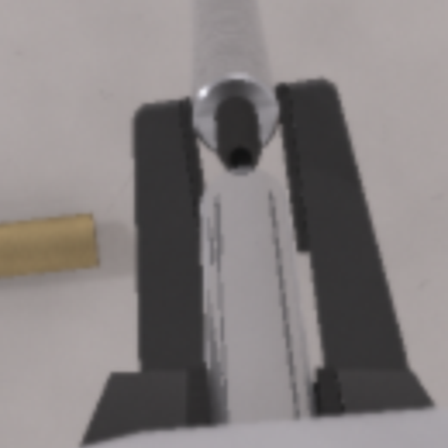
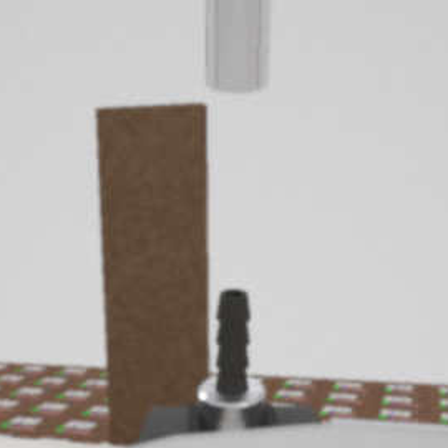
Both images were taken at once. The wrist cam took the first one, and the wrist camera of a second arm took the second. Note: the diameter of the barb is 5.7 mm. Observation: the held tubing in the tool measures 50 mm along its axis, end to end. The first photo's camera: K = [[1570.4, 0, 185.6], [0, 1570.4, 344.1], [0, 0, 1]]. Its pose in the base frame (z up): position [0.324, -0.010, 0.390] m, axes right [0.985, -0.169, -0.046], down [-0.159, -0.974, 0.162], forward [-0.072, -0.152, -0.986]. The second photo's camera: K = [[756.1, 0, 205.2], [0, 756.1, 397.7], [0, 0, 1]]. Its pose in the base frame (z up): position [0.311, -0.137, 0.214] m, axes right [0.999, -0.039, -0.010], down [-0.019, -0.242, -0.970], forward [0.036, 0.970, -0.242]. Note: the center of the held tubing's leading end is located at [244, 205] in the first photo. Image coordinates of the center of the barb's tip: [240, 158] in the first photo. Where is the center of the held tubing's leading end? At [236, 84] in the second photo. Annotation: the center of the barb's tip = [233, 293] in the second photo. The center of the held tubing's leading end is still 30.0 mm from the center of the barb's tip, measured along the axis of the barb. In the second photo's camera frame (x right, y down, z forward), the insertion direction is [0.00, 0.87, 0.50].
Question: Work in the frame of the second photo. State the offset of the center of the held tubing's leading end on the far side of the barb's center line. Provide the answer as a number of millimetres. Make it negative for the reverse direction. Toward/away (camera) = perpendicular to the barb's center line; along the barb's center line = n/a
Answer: 5

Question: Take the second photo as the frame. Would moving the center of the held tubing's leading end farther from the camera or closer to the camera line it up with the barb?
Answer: Closer

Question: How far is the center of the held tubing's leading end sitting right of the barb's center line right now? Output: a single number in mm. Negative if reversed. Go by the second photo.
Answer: 0

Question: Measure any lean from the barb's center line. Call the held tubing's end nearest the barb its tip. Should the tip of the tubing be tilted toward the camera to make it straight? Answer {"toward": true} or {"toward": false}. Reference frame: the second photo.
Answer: {"toward": true}

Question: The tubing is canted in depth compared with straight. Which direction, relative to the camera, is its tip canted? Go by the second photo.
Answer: Away from the camera

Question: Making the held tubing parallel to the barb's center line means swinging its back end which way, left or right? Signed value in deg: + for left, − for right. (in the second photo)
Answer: 0
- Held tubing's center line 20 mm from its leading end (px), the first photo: [253, 310]
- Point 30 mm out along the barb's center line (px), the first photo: [250, 250]
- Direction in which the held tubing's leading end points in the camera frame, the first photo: [-0.01, -0.55, 0.84]
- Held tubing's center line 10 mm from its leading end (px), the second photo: [237, 7]
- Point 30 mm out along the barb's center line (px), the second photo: [238, 89]
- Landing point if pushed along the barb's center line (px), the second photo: [232, 282]
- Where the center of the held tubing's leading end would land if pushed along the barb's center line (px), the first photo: [235, 119]
